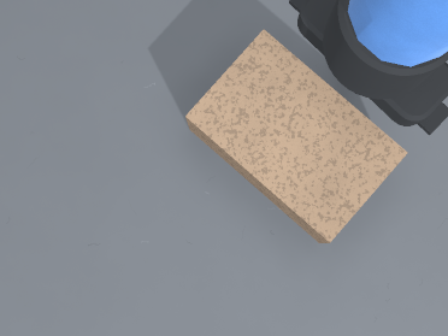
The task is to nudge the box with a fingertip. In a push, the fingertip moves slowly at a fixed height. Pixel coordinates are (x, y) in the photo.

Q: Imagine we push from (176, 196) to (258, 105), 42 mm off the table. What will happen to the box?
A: It slides, and turns clockwise by about 30° (seen from above).
